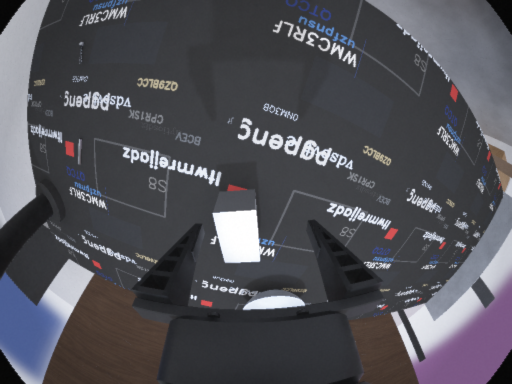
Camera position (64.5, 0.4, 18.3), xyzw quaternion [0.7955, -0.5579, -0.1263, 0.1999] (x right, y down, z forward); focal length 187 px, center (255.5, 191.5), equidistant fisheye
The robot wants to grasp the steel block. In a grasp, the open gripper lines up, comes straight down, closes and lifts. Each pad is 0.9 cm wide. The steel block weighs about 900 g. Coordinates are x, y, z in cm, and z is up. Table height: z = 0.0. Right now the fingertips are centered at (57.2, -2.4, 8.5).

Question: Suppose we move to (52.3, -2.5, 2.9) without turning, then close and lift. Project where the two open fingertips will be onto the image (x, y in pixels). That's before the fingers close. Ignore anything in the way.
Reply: (206, 230) and (272, 229)

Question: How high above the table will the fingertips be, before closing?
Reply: 2.9 cm

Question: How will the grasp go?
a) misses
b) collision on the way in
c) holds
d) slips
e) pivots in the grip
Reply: c

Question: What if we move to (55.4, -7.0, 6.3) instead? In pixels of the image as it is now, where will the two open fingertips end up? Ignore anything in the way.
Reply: (255, 242) and (332, 237)

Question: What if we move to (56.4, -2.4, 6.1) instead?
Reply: (207, 218) and (295, 215)
